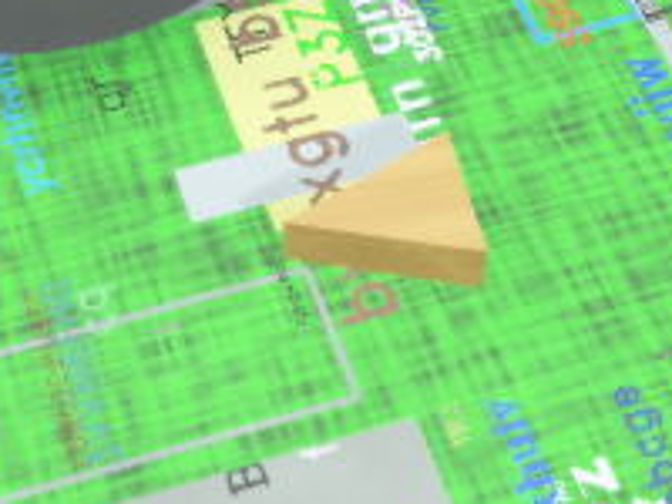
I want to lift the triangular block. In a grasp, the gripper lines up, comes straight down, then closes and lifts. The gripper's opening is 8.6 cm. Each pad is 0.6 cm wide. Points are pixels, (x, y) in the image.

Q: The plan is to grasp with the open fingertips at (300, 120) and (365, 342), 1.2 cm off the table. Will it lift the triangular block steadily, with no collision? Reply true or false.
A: true
